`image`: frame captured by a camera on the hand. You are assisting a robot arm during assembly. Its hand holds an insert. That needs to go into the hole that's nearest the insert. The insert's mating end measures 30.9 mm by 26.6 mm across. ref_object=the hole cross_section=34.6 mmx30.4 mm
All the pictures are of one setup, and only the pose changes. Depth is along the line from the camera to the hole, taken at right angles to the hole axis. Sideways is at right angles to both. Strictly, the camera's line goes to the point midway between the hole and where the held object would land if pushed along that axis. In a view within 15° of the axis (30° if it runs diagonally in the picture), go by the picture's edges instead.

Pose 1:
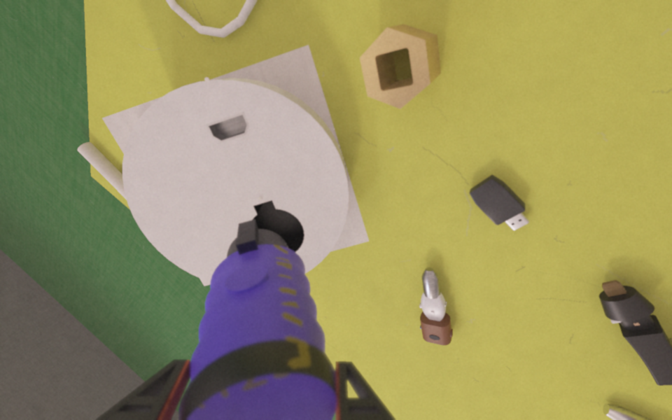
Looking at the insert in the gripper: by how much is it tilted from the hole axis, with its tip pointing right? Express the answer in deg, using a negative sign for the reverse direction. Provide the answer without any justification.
-10.1
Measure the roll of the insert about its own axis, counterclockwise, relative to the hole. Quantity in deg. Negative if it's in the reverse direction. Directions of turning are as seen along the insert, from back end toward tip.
-6.6
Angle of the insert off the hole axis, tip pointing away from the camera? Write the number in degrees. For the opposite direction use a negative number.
9.4
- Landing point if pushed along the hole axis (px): (271, 222)
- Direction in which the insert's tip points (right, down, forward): [-0.23, -0.33, 0.92]

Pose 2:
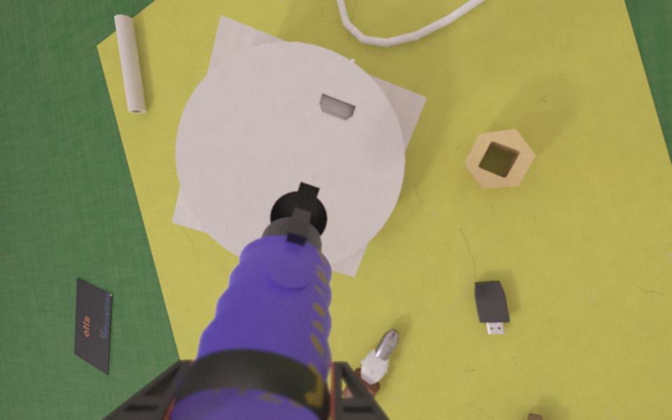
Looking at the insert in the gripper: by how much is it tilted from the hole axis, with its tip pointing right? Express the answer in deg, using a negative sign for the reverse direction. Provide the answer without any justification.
0.5
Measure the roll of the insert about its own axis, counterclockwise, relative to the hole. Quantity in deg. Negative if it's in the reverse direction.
0.9
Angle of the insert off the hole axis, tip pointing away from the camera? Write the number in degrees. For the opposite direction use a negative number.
-9.6
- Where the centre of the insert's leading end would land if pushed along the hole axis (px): (296, 222)
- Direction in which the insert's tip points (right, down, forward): [-0.01, -0.42, 0.91]

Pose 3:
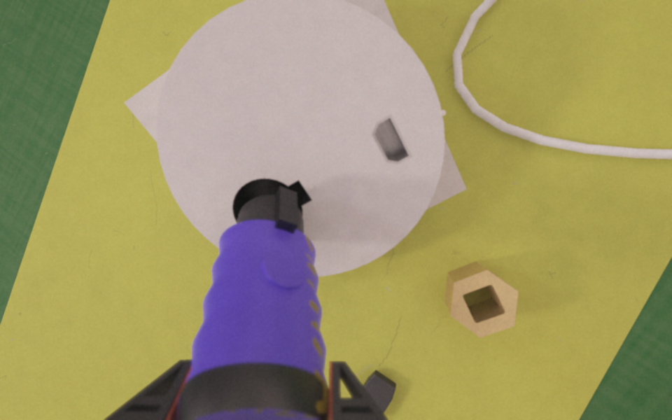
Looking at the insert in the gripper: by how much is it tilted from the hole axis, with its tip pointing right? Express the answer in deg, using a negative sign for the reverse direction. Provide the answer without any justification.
-10.6
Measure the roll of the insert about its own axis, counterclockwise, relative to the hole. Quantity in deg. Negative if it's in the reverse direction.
31.2
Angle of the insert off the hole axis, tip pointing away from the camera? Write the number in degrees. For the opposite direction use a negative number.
-7.5
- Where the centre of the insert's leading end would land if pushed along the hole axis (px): (273, 214)
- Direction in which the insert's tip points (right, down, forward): [-0.13, -0.58, 0.80]

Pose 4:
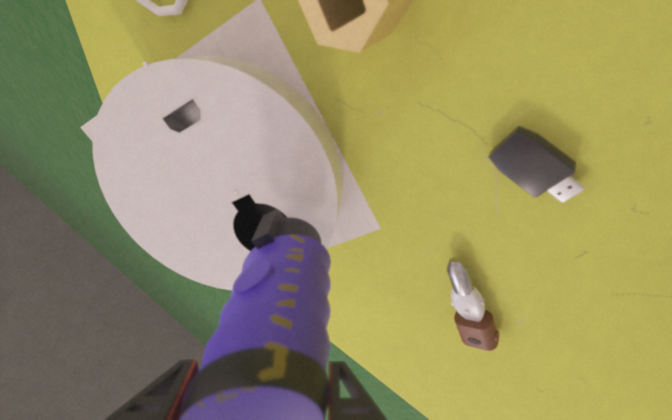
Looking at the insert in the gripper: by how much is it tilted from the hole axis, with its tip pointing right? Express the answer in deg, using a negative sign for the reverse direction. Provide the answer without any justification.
-5.4
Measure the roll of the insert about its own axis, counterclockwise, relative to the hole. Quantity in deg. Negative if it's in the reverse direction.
-1.1
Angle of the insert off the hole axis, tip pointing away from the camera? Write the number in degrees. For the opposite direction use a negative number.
7.6
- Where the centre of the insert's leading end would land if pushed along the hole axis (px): (297, 231)
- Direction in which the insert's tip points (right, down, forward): [-0.01, -0.42, 0.91]

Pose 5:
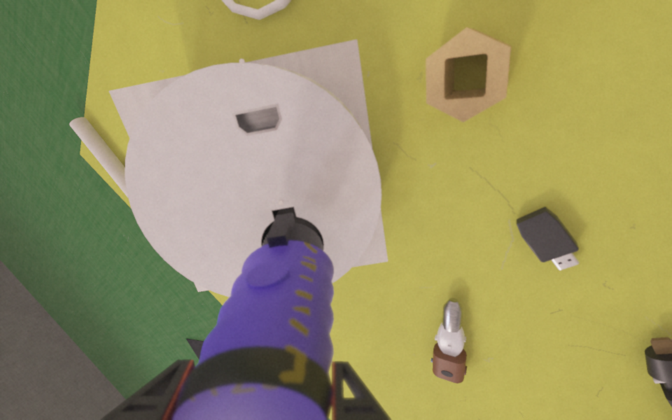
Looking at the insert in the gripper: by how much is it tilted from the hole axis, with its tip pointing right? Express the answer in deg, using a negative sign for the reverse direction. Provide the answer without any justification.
0.6
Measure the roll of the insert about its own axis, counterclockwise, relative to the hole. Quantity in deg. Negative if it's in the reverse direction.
-1.4
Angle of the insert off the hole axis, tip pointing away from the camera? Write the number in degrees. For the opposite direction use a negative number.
1.4
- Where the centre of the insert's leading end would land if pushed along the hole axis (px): (296, 236)
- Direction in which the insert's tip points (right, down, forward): [0.00, -0.38, 0.93]
